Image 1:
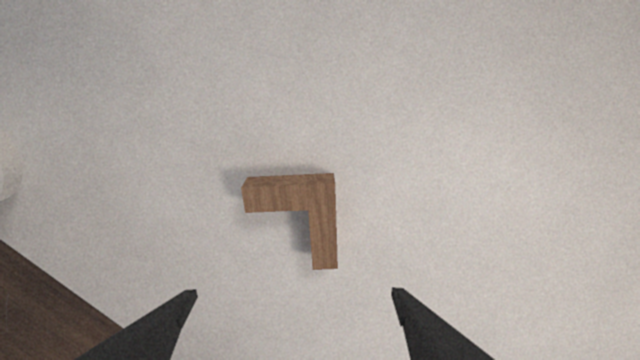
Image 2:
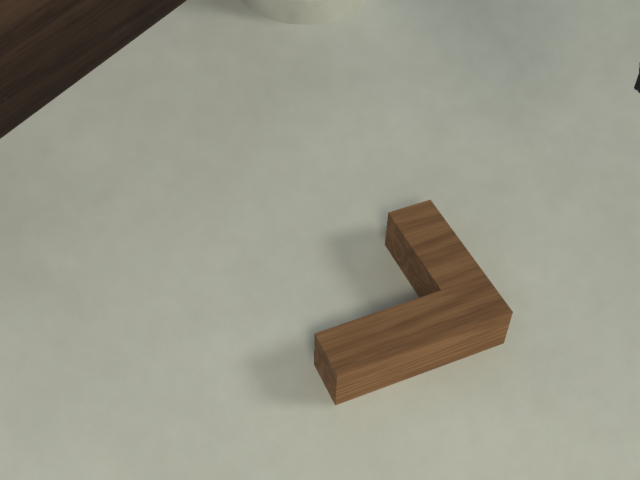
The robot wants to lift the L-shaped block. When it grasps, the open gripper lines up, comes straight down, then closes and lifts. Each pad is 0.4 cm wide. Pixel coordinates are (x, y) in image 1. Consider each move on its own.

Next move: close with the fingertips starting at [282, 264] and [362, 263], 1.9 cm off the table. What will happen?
It's held firmly, and lifts cleanly.

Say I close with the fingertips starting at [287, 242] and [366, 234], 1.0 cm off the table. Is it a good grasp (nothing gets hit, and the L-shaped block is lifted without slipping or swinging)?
Yes

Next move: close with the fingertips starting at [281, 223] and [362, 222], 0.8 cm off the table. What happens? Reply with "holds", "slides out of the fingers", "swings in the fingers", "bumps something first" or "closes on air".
holds

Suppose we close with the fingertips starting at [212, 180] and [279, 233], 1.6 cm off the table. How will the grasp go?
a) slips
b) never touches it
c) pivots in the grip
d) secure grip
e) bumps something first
a

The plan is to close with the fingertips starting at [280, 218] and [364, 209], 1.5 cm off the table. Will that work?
Yes.

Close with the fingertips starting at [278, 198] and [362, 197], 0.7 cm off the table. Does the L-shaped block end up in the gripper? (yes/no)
no
